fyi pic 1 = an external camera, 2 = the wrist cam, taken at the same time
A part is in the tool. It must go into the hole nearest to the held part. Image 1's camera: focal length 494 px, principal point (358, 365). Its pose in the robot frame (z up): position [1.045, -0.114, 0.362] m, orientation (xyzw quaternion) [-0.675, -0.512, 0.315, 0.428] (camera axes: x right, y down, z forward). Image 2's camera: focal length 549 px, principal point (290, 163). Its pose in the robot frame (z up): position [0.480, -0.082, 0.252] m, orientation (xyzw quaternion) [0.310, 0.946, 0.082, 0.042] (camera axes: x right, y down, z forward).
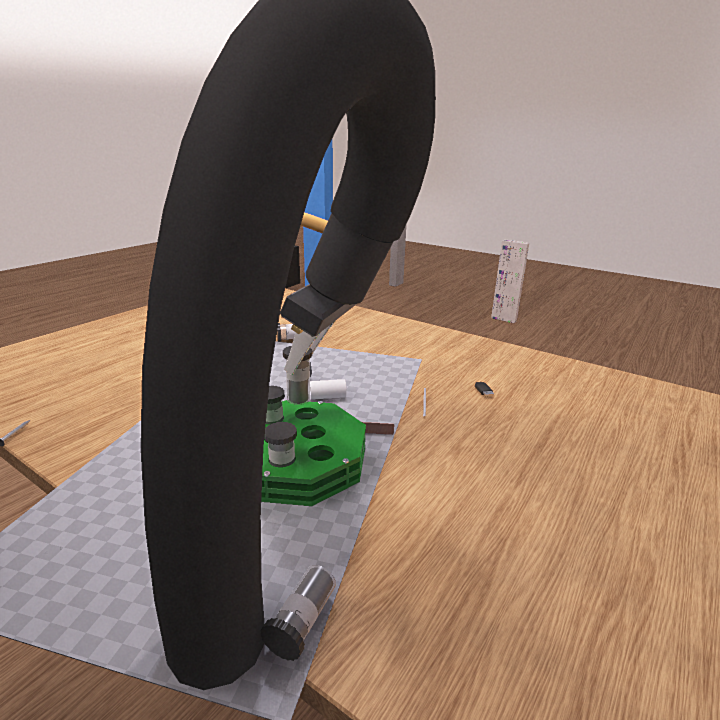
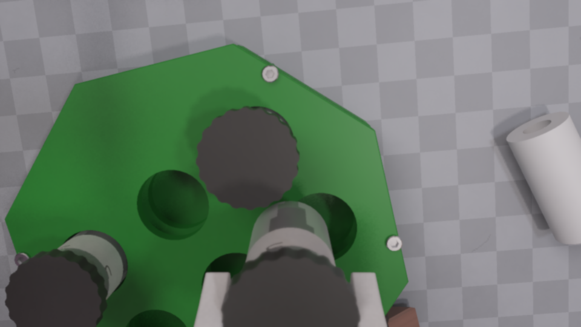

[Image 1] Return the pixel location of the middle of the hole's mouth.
(306, 413)
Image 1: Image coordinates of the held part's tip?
(298, 400)
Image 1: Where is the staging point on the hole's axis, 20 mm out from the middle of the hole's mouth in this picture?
(306, 399)
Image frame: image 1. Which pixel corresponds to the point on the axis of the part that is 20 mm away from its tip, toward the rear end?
(298, 385)
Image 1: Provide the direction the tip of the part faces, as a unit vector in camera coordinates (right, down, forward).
[-0.03, 0.91, 0.41]
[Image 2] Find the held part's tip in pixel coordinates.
(290, 237)
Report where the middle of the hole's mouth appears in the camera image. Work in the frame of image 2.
(320, 228)
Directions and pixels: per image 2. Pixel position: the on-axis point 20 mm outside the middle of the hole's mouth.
(322, 244)
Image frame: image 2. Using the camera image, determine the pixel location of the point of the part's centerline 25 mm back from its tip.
(290, 262)
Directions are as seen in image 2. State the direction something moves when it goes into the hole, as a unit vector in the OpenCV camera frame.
[0.03, -0.18, 0.98]
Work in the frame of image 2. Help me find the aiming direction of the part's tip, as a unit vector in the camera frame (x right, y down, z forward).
[0.00, -0.19, 0.98]
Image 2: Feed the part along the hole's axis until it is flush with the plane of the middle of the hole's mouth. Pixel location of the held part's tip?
(292, 218)
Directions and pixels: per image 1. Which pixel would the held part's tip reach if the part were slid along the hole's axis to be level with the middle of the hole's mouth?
(299, 417)
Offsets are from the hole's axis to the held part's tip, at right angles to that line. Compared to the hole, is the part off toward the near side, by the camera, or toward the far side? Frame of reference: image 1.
Toward the near side, 8.6 mm.
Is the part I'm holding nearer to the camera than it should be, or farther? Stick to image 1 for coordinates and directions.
It's nearer than it should be.
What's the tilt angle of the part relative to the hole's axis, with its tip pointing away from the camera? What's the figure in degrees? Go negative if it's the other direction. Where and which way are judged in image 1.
-1
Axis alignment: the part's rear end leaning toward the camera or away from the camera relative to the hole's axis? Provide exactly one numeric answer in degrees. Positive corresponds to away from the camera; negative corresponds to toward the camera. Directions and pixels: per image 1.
+1
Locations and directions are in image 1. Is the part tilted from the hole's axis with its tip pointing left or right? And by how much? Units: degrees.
1° left
